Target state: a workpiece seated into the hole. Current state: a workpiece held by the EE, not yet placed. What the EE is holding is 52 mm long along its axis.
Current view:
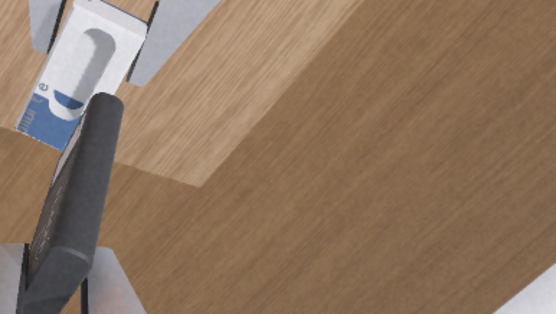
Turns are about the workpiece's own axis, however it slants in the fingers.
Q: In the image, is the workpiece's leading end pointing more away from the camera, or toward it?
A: Away
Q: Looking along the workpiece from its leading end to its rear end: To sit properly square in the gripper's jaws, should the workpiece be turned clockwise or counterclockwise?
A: Clockwise
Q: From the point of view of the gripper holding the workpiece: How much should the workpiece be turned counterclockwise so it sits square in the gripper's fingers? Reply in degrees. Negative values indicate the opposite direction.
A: 17.5
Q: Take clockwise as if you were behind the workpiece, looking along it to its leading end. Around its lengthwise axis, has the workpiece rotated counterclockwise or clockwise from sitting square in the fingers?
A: Clockwise
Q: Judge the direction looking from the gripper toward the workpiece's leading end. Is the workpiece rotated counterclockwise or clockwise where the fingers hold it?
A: Clockwise
